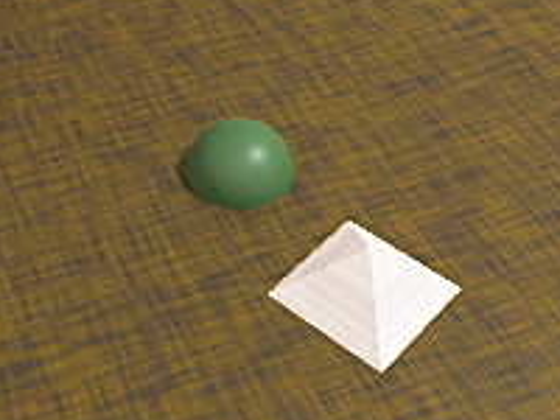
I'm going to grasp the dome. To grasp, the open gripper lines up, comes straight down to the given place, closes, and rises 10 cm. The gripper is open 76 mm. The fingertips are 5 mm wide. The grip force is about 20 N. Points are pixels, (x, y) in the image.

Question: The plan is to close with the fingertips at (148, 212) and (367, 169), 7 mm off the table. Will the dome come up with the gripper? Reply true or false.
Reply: false
